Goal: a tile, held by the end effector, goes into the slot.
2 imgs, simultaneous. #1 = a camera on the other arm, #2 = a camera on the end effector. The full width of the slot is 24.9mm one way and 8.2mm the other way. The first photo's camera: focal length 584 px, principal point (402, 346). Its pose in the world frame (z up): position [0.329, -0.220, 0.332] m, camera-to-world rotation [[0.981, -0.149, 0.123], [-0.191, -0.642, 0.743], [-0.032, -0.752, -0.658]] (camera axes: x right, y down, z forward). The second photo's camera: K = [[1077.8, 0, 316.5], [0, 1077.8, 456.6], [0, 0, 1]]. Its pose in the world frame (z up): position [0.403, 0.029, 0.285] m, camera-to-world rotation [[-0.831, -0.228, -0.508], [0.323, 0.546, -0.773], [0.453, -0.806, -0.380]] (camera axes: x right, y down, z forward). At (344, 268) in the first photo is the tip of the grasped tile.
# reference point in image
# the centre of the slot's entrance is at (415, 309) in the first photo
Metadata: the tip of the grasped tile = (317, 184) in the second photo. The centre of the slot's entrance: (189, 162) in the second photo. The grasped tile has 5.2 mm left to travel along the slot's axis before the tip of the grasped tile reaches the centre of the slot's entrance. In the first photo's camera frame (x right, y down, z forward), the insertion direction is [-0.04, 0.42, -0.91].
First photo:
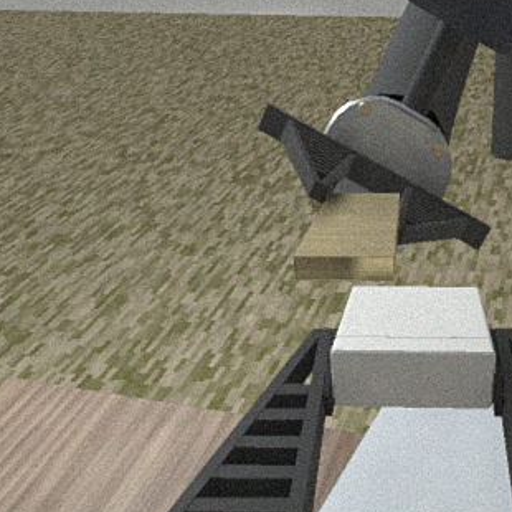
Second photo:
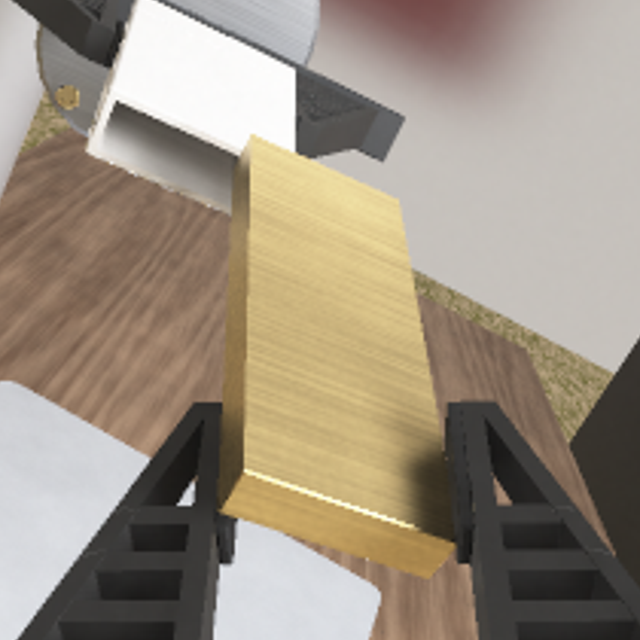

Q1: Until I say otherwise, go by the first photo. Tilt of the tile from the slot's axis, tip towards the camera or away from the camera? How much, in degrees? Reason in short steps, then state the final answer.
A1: Tip at (344, 268)
50 mm back along its center line: (361, 214)
If it were straight, that would be at (364, 219)
The difference has a component of 4.4 px towards the camera
At about 3.26 px/mm, that's 4.4 / 3.26 = 1.3 mm
Its tail end leans asin(1.3 / 50) = 1° that way, so its tip points away from the camera
Answer: away, 1°
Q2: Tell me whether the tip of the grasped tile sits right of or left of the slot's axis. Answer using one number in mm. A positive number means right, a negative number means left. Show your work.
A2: Tip at (344, 268), slot at (415, 309)
Gap along the axis ≈ 5.2 mm
Pushed straight in, it lands at (341, 276)
Its miss has a component of 79.8 px left
Scale that way ≈ 4.53 px/mm
Offset = 79.8 / 4.53 = 17.6 mm
Answer: -17.6
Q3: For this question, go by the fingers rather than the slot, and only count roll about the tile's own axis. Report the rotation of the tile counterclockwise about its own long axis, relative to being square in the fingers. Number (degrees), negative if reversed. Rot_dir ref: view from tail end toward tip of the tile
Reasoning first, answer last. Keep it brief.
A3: Across its tip, its midline runs from (294, 268) to (394, 269)
Square in the fingers, that would run from (298, 245) to (388, 291)
So it's rolled about 28° clockwise
Answer: -28
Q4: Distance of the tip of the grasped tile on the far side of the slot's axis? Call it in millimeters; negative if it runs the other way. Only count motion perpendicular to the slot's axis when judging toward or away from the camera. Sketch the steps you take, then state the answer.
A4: The first photo: tip at (344, 268), slot at (415, 309)
The second photo: tip at (317, 184), slot at (189, 162)
Let g be the gap along the axis, d the offset away from the first photo's camera, and s the offset to the right in the first photo
s ≈ -17.6 mm
In the first photo it looks 8.6 mm out along the axis: 0.36 g - 0.92 d - 0.17 s = 8.6
In the second photo it looks -0.7 mm out along the axis: 0.48 g + 0.87 d - 0.02 s = -0.7
Solving: g = 5.2 mm, d = -4.1 mm
Answer: -4.1
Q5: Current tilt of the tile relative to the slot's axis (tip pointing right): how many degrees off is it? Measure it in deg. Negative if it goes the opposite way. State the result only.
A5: 2
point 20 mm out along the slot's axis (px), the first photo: (416, 281)
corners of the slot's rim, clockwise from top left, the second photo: (115, 99), (281, 175), (257, 219), (96, 149)
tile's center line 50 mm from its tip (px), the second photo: (333, 418)
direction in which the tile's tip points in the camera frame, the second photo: [-0.03, -0.68, 0.74]
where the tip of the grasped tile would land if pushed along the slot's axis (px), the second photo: (317, 165)
